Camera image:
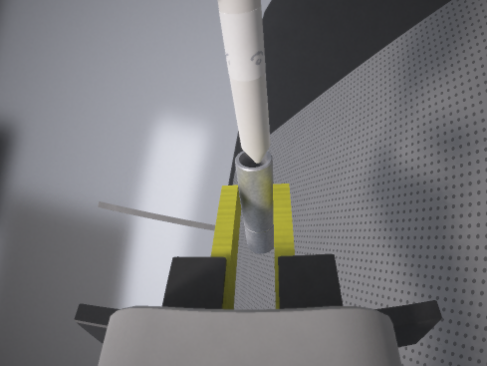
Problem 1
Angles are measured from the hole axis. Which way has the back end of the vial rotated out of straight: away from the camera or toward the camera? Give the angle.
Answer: Toward the camera, 12.3°
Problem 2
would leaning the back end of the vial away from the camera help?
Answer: yes
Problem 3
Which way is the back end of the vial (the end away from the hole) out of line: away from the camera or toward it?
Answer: Toward it
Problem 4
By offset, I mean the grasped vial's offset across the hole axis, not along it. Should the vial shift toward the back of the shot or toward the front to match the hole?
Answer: Toward the back
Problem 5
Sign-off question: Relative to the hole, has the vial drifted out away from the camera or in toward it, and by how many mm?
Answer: In toward the camera, 3.8 mm
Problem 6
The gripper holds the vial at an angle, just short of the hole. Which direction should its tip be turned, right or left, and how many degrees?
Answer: Left, 1.9 degrees
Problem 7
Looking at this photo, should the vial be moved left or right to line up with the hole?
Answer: It should be moved left.
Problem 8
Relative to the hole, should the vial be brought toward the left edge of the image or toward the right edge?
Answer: It should be brought toward the left edge.
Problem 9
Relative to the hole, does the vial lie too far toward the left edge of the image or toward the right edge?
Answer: It lies too far toward the right edge.
